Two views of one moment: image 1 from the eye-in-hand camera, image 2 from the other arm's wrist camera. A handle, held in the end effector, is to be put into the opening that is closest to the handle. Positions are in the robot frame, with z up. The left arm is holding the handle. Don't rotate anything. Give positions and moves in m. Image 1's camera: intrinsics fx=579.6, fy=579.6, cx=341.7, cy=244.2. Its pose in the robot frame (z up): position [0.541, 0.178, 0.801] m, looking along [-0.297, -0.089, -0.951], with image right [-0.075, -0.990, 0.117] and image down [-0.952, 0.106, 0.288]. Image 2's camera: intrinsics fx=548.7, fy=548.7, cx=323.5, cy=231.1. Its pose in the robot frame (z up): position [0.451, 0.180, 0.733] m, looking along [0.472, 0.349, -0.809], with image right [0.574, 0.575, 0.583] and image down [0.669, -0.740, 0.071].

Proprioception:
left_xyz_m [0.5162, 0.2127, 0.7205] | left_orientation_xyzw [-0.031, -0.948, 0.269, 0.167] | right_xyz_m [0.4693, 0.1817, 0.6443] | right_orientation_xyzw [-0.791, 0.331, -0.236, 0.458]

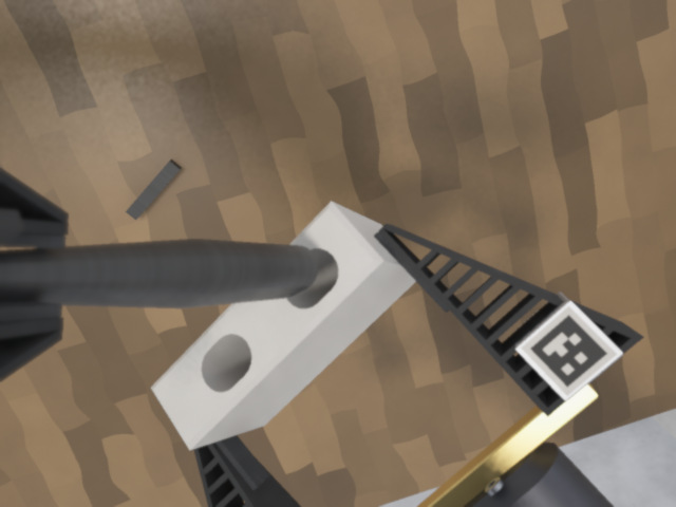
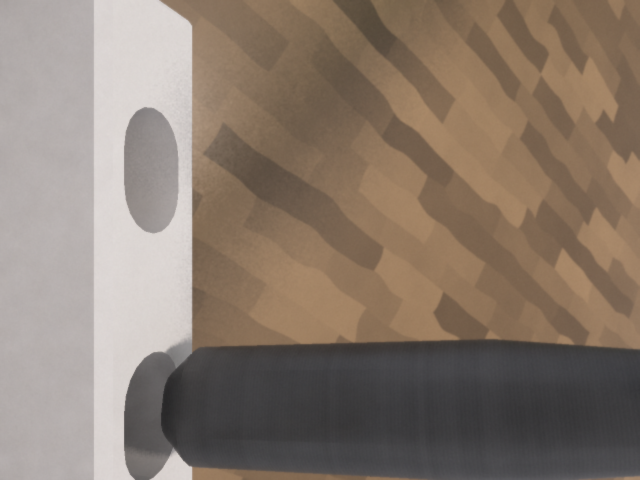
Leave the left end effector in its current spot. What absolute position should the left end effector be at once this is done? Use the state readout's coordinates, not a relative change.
[0.5162, 0.2127, 0.7205]
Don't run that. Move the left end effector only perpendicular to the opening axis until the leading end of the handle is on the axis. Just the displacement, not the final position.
[-0.0013, -0.0019, 0.0018]
